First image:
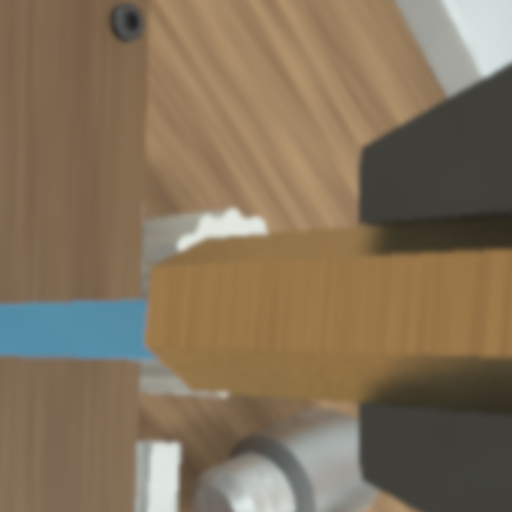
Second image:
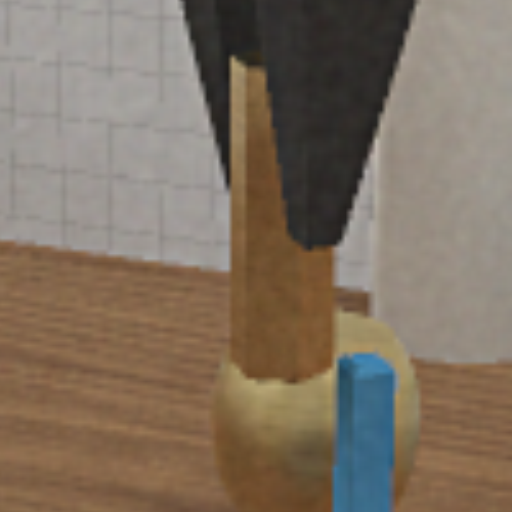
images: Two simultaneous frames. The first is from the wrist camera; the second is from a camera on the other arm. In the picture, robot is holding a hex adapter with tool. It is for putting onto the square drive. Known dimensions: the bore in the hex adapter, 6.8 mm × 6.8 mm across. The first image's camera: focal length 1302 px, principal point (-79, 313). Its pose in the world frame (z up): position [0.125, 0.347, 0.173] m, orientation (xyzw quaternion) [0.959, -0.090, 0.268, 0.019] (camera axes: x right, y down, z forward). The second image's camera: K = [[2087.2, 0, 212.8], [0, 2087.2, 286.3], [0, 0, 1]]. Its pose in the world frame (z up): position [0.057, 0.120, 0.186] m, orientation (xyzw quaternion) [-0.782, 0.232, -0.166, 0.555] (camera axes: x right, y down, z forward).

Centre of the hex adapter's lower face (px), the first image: (196, 313)
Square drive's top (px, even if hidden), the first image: (286, 330)
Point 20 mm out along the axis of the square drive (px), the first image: (469, 329)
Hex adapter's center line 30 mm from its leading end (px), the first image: (486, 313)
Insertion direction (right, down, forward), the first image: [-0.52, 0.01, 0.86]
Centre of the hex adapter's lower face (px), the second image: (282, 365)
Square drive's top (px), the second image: (366, 358)
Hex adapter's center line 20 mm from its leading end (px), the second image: (283, 223)
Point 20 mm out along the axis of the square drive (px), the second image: (370, 217)
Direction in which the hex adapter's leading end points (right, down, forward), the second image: [0.00, 0.94, 0.34]
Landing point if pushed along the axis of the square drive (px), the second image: (281, 367)
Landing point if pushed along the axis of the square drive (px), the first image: (194, 313)

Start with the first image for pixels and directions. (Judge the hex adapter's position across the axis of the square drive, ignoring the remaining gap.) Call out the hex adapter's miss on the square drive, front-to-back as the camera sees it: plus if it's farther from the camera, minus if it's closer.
-11.8 mm

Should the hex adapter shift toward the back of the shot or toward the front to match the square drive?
Toward the back

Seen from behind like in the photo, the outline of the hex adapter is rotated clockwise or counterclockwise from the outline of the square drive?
clockwise

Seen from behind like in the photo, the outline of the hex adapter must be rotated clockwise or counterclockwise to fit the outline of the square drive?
counterclockwise

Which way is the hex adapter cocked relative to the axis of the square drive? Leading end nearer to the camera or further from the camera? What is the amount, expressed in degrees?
Further, 0.6°
